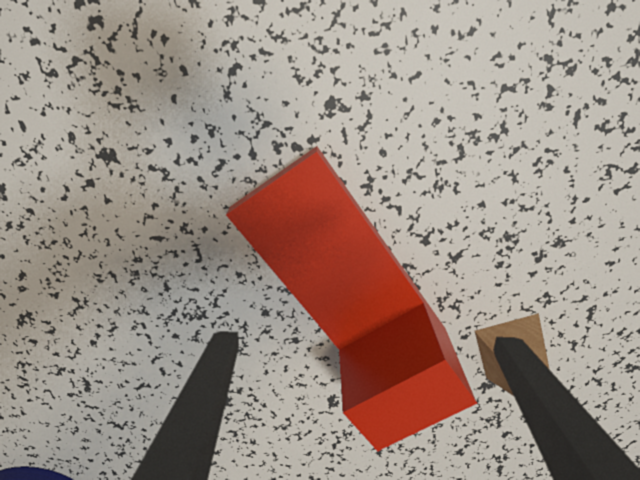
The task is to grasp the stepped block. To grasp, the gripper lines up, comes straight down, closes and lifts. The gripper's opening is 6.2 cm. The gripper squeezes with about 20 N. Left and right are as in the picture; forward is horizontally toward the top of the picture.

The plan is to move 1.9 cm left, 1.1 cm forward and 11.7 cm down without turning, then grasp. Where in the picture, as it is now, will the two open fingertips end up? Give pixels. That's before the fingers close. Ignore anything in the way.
(239, 165) and (371, 167)

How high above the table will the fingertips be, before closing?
1.6 cm

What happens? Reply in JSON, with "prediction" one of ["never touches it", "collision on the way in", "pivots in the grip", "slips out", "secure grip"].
{"prediction": "never touches it"}
